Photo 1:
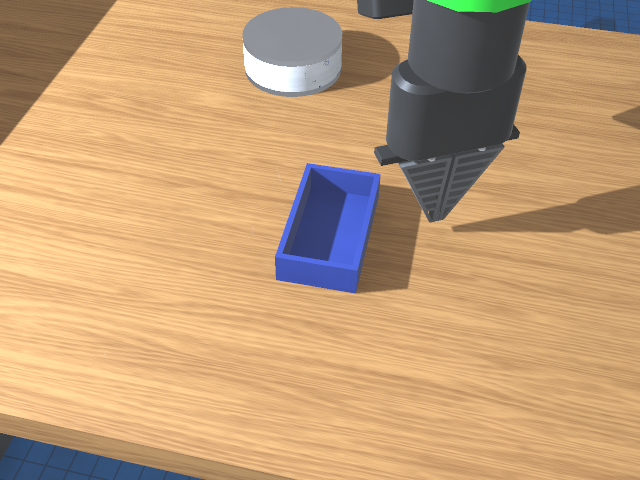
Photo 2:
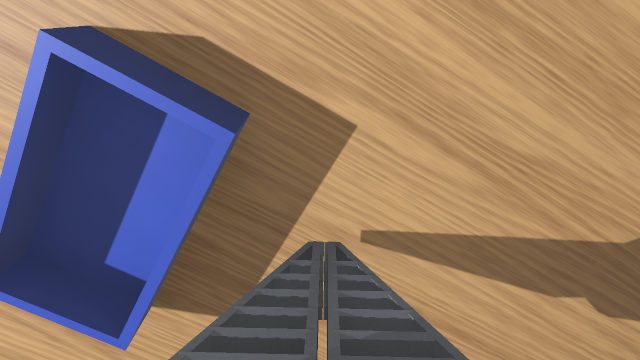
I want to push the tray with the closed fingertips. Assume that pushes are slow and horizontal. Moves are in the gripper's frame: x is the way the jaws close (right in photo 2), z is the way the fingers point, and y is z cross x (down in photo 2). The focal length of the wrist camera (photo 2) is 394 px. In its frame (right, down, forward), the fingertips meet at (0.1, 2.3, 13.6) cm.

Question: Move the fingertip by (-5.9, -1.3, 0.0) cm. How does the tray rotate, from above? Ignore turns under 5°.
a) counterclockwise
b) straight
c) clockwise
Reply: b
